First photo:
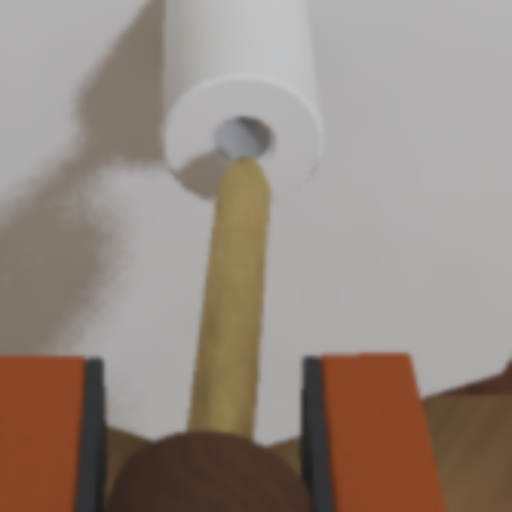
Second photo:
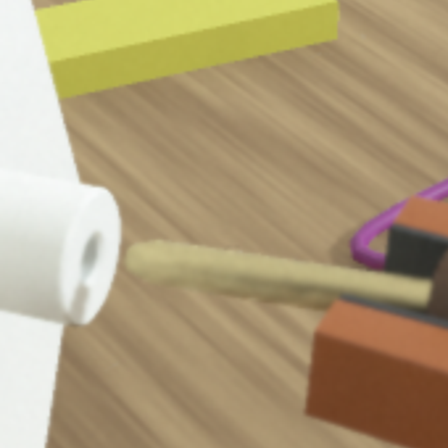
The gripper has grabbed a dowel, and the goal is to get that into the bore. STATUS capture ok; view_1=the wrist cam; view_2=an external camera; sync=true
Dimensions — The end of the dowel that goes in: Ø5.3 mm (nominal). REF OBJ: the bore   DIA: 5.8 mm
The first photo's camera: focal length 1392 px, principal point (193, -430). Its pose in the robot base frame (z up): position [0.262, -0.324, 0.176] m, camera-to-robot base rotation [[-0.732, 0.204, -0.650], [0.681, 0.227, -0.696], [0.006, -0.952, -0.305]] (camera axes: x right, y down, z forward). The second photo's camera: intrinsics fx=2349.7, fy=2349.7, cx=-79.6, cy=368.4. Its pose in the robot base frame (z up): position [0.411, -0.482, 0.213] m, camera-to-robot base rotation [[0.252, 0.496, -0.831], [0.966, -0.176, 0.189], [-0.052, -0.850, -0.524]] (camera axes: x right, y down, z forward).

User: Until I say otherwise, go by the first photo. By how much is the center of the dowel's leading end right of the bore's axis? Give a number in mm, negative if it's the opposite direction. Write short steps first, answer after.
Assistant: Tip at (246, 171), bore at (242, 144)
Gap along the axis ≈ 5.2 mm
Pushed straight in, it lands at (244, 135)
Its miss has a component of 1.9 px right
Scale that way ≈ 9.69 px/mm
Offset = 1.9 / 9.69 = 0.2 mm
Answer: 0.2
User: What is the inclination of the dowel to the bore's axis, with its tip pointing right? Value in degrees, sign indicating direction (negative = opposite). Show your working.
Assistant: Tip at (246, 171)
30 mm back along its center line: (223, 406)
If it were straight, that would be at (260, 443)
The difference has a component of 35.3 px left
At about 12.69 px/mm, that's 35.3 / 12.69 = 2.8 mm
Its tail end leans asin(2.8 / 30) = 5° that way, so its tip points right
Answer: 5
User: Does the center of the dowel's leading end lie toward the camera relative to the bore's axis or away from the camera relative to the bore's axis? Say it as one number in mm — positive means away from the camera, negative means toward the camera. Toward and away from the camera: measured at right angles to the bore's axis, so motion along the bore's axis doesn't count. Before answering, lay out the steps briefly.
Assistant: The first photo: tip at (246, 171), bore at (242, 144)
The second photo: tip at (132, 258), bore at (92, 258)
Let g be the gap along the axis, d the offset away from the first photo's camera, and s the offset to the right in the first photo
s ≈ 0.2 mm
In the first photo it looks 2.5 mm out along the axis: 0.65 g + 0.76 d = 2.5
In the second photo it looks 4.6 mm out along the axis: 0.93 g + 0.21 d + 0.3 s = 4.6
Solving: g = 5.1 mm, d = -1.1 mm
Answer: -1.1
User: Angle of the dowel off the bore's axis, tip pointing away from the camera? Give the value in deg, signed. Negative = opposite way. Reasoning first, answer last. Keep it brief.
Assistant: Tip at (246, 171)
30 mm back along its center line: (223, 406)
If it were straight, that would be at (260, 443)
The difference has a component of 34.0 px toward the camera
At about 9.71 px/mm, that's 34.0 / 9.71 = 3.5 mm
Its tail end leans asin(3.5 / 30) = 7° that way, so its tip points away from the camera
Answer: 7
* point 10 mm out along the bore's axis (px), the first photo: (246, 216)
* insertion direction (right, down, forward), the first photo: [0.00, -0.30, 0.95]
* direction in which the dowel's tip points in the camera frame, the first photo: [0.10, -0.20, 0.98]
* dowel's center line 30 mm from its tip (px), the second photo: (367, 294)
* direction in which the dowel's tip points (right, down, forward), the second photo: [-0.82, -0.16, 0.55]
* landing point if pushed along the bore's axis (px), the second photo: (92, 250)
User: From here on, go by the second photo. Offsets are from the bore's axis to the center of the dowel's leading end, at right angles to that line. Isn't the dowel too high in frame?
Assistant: Yes
